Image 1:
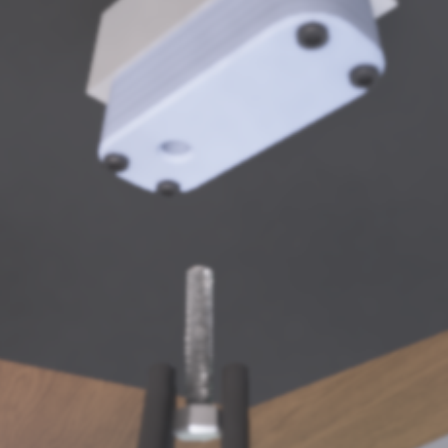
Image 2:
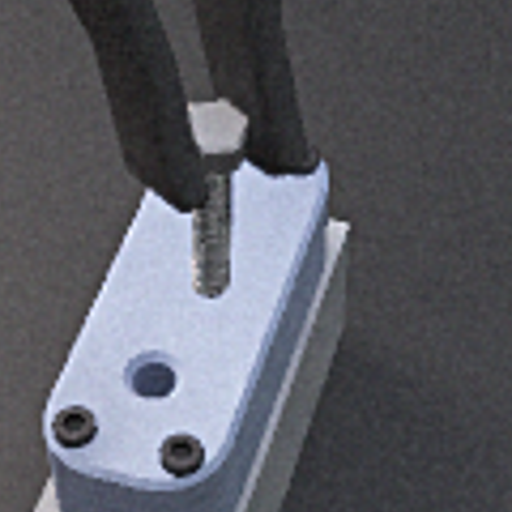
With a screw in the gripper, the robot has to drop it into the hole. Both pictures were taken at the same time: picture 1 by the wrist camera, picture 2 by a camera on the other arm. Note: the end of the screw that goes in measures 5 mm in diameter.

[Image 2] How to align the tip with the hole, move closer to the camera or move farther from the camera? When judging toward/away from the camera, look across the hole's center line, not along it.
Farther

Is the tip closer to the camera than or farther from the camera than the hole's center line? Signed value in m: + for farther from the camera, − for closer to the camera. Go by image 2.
-0.004

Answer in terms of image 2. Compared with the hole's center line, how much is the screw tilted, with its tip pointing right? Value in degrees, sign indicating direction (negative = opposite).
-2

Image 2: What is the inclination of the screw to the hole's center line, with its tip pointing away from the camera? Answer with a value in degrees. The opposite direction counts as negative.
+1
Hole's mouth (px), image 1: (175,152)
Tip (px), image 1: (199,271)
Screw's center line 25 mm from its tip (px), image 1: (198,410)
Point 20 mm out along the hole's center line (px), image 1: (169,237)
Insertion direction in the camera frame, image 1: [0.00, -0.73, 0.68]
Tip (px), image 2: (210,283)
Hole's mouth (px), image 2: (154,375)
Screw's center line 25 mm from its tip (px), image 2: (213,147)
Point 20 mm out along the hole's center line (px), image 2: (146,283)
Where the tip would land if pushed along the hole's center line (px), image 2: (214,394)
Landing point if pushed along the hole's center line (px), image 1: (203,169)
